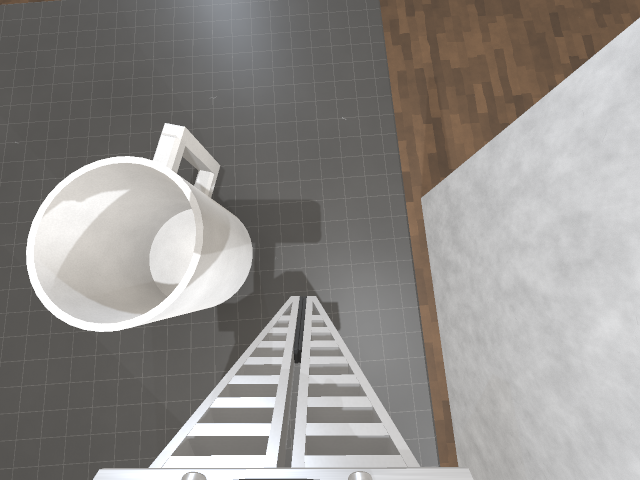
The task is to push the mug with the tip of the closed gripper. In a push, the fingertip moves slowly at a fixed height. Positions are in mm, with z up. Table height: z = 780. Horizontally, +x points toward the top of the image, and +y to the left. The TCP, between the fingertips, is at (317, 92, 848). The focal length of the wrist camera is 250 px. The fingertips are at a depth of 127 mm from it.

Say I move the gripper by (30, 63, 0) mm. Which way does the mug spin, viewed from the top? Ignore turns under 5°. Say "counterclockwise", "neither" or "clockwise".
neither
